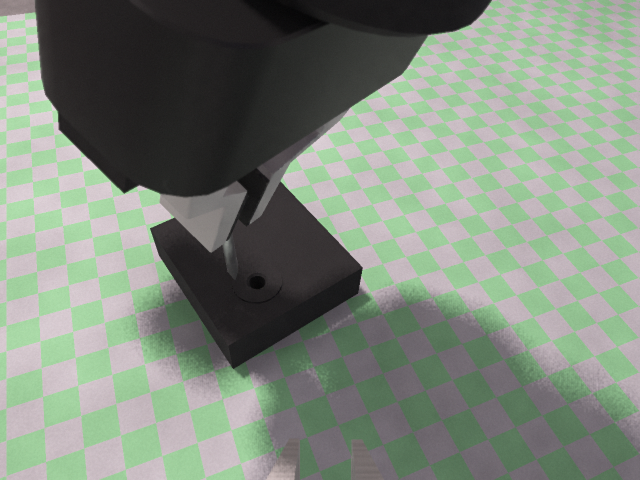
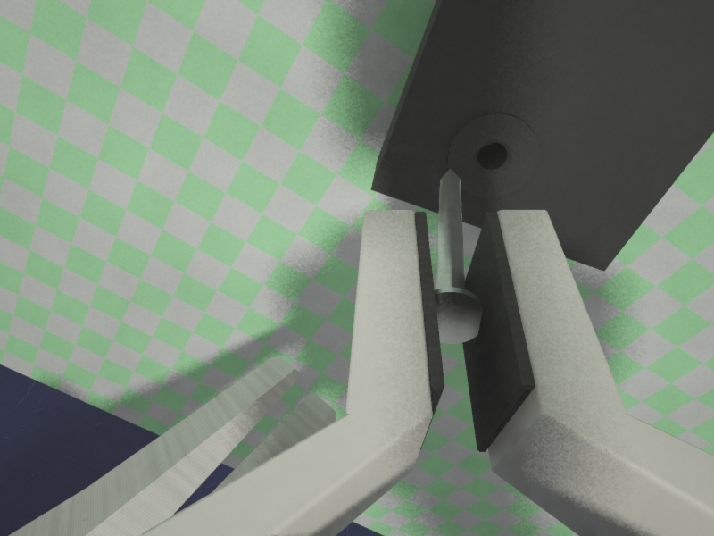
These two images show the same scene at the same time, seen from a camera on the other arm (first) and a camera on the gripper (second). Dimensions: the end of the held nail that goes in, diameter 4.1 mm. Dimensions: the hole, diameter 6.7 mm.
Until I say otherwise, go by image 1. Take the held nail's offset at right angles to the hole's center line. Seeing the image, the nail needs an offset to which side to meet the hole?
The right
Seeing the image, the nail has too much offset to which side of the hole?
The left
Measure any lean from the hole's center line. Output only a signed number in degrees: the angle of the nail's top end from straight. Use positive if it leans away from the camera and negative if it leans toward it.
-2
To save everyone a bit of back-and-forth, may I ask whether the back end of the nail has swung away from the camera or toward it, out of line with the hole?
Toward
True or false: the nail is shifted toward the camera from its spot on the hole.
True
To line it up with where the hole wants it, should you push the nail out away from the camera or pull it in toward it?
Push out
